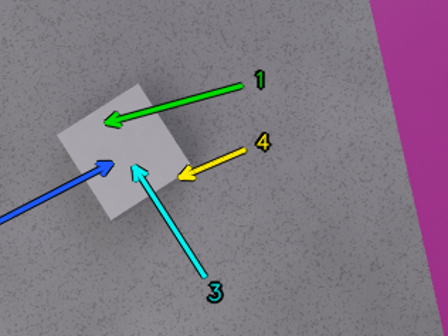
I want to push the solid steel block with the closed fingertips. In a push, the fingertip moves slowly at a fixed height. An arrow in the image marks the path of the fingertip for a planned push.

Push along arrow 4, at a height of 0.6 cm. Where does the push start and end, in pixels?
From (244, 150) to (181, 177)

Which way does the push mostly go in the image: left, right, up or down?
left

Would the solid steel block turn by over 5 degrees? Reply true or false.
true
